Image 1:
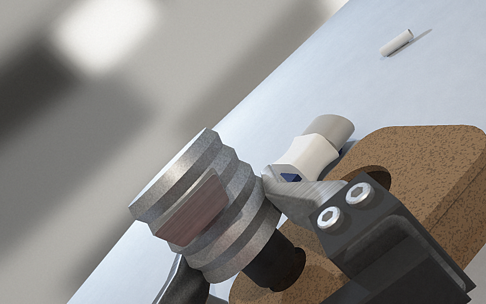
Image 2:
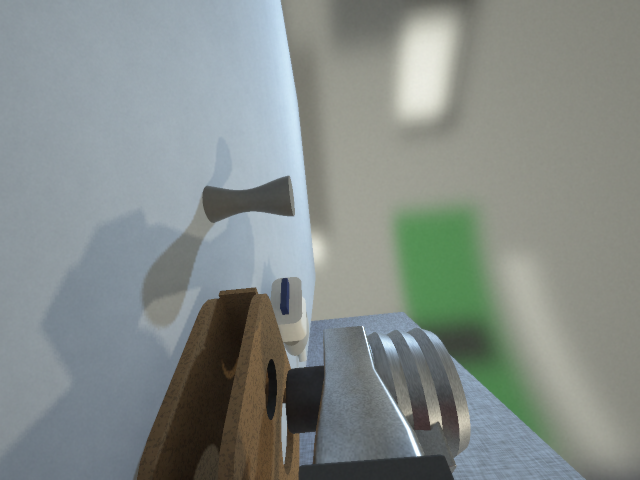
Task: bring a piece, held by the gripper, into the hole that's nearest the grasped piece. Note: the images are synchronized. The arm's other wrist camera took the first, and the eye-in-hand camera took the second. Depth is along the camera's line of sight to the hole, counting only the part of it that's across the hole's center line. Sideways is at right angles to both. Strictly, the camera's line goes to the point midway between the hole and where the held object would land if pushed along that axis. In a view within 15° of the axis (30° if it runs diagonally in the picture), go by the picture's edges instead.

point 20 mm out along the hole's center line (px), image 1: (259, 243)
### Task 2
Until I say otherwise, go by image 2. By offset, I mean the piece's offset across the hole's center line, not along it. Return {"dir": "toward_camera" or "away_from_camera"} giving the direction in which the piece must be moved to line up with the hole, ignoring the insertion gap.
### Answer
{"dir": "away_from_camera"}
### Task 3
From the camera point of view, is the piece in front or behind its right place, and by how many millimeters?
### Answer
In front, 4 mm
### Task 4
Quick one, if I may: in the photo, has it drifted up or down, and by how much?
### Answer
Down, 5 mm
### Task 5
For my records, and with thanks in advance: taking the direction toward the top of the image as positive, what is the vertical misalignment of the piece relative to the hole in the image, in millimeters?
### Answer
-5 mm
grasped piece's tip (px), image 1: (276, 264)
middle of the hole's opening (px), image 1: (286, 268)
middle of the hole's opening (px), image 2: (271, 387)
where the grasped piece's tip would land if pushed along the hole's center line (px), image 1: (289, 276)
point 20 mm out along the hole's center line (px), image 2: (312, 383)
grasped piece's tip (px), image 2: (290, 399)
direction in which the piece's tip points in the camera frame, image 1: [0.70, 0.69, 0.18]
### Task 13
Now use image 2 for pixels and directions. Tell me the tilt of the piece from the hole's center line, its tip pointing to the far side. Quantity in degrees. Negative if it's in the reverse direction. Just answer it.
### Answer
0
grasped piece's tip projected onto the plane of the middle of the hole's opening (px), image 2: (269, 401)
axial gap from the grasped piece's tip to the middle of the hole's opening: 9 mm
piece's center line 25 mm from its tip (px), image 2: (343, 394)
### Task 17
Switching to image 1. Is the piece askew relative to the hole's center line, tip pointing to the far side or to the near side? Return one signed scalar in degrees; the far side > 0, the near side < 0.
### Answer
0
